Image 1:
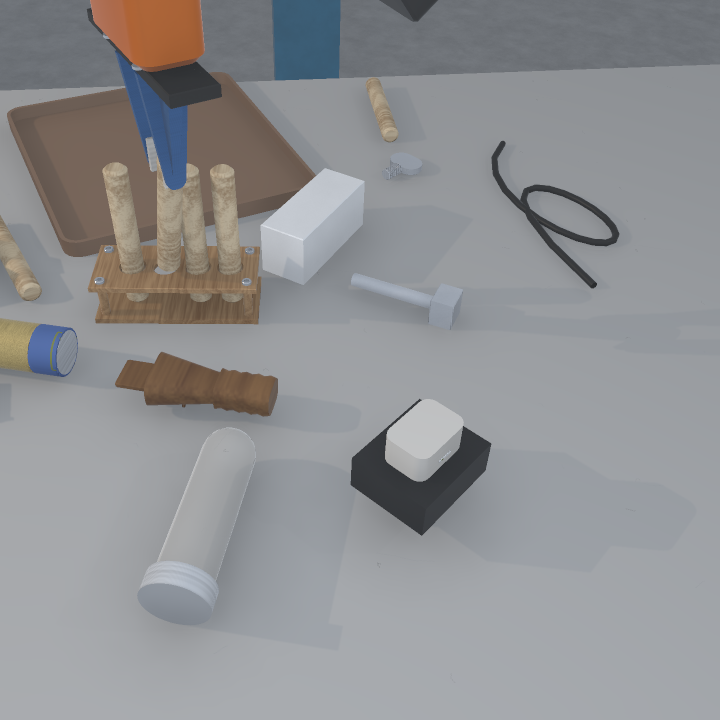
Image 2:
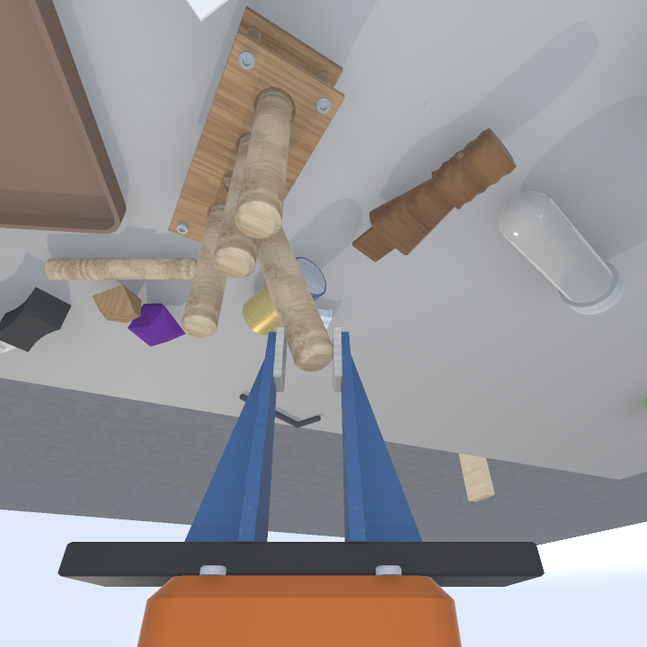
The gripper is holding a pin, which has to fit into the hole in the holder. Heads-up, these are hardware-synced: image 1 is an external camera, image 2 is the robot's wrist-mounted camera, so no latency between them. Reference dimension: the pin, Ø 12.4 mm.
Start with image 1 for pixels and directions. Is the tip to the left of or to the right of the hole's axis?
Right
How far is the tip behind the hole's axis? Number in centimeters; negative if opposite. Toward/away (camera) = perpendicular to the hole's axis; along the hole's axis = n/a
-0.54
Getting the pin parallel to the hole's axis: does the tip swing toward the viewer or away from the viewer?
Toward
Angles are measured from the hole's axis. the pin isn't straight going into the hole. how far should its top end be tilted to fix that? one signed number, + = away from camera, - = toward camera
+18°
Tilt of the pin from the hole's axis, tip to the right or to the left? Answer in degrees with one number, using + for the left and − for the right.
5
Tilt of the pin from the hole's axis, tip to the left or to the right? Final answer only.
Left
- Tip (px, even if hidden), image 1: (168, 264)
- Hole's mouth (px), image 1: (165, 266)
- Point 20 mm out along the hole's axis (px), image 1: (160, 237)
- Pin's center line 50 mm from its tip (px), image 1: (169, 206)
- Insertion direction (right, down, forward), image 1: [-0.04, 0.72, 0.69]
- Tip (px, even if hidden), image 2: (250, 192)
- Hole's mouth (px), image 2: (238, 185)
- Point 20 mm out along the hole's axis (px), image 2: (232, 216)
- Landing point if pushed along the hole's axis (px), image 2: (252, 185)
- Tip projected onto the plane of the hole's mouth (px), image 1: (169, 271)
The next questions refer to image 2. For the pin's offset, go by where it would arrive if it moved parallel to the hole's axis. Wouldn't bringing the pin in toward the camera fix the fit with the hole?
No
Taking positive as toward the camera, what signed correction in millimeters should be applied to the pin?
-2.0 mm
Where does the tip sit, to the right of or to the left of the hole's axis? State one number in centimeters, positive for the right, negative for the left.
0.54
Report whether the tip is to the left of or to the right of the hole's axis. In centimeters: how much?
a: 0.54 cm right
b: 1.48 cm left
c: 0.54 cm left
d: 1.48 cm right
a
